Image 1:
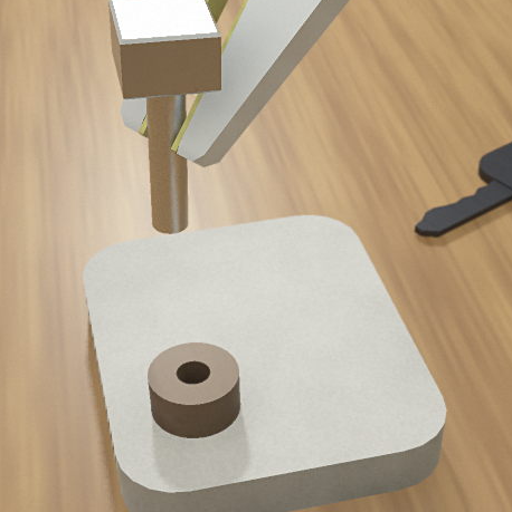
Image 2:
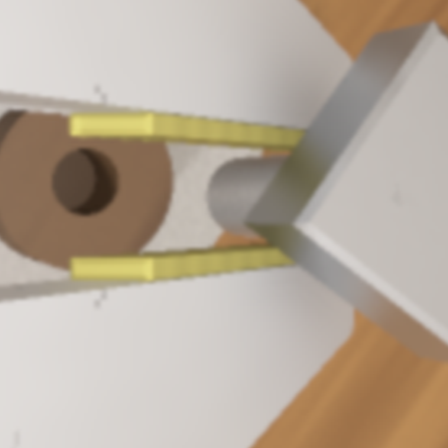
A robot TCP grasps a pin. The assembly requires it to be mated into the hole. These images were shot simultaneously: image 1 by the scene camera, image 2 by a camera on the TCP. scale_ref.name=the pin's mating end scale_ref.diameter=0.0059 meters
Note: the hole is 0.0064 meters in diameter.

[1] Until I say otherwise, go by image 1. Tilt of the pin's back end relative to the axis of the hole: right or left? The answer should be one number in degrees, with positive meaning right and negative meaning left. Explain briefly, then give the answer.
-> Leading end at [170, 223]
30 mm back along its center line: [164, 54]
If it were straight, that would be at [156, 51]
The difference has a component of 8.4 px right
At about 6.97 px/mm, that's 8.4 / 6.97 = 1.2 mm
Its back end leans asin(1.2 / 30) = 2° that way, so its leading end points left
=> 2

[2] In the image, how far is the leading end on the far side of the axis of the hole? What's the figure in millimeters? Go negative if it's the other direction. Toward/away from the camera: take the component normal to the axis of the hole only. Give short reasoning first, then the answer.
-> Image 1: leading end at [170, 223], hole at [193, 372]
Image 2: leading end at [244, 196], hole at [85, 182]
Let g be the gap along the axis, d the offset away from image 1's camera, and s the offset to the right in image 1
s ≈ -1.9 mm
In image 1 it looks 24.5 mm out along the axis: 0.73 g + 0.68 d = 24.5
In image 2 it looks -0.7 mm across the axis (down is positive): 0.83 d - 0.56 s = -0.7
Solving: g = 35.5 mm, d = -2.1 mm
=> -2.1

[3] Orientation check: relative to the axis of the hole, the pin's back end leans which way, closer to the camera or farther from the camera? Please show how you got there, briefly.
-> If it were straight, the pin would be seen about 55° from end-on
It's seen about 54° from end-on
Its back end leans 55 - 54 = 1° closer to the camera, so its leading end points farther from the camera
=> closer
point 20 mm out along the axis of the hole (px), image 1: [187, 288]
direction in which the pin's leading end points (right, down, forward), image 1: [-0.02, 0.74, 0.67]
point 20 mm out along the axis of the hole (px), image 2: [147, 191]
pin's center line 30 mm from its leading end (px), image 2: [415, 196]
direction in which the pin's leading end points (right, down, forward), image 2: [-0.44, 0.00, 0.90]
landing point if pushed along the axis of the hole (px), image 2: [115, 179]
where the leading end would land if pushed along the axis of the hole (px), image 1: [183, 381]

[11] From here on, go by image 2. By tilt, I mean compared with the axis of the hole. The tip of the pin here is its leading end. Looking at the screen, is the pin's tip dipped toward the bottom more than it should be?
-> Yes
